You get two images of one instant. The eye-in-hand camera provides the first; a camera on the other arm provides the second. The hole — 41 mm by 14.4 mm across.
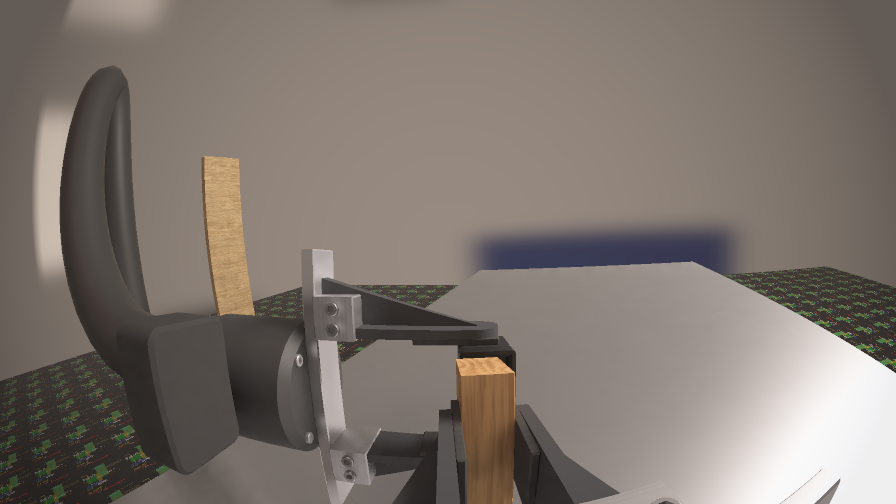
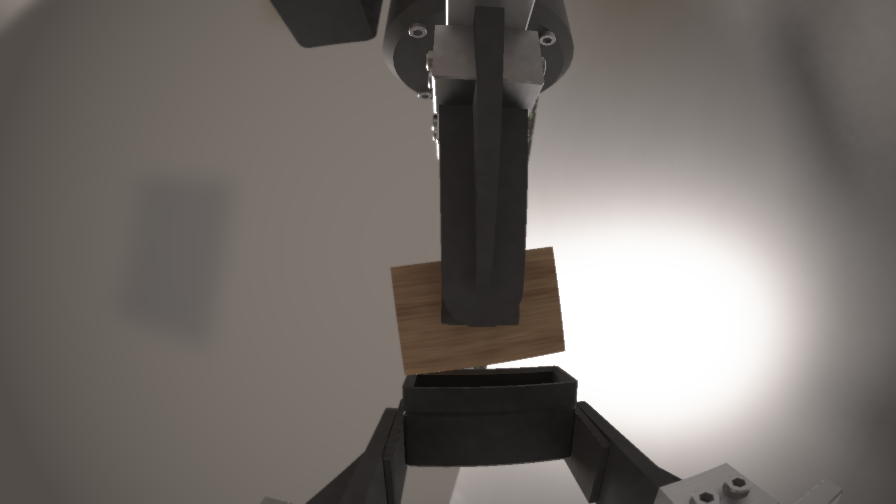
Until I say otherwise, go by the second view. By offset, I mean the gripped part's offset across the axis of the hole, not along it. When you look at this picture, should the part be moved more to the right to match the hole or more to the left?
right
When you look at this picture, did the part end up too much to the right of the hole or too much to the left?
left
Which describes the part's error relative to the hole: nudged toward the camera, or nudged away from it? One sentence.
It's nudged toward the camera.
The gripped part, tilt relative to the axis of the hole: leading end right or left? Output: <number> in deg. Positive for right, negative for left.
7
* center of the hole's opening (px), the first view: [487, 412]
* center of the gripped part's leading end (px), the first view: [477, 415]
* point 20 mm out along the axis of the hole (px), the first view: [495, 439]
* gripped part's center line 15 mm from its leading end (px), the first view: [483, 431]
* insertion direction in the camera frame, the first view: [-0.01, 0.03, 1.00]
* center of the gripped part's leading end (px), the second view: [484, 359]
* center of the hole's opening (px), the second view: [489, 377]
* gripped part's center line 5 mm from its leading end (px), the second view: [481, 341]
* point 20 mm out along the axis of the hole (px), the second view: [489, 306]
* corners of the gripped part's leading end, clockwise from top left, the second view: [410, 363], [550, 343], [565, 351], [404, 375]
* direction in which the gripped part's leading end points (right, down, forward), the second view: [0.13, 0.99, -0.10]
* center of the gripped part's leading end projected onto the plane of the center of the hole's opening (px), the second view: [483, 381]
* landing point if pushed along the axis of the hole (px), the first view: [476, 408]
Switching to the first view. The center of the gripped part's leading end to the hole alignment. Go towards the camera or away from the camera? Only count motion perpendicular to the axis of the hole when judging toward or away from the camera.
away
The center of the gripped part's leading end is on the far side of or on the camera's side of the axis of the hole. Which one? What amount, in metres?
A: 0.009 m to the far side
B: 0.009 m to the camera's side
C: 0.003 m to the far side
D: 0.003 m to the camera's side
D
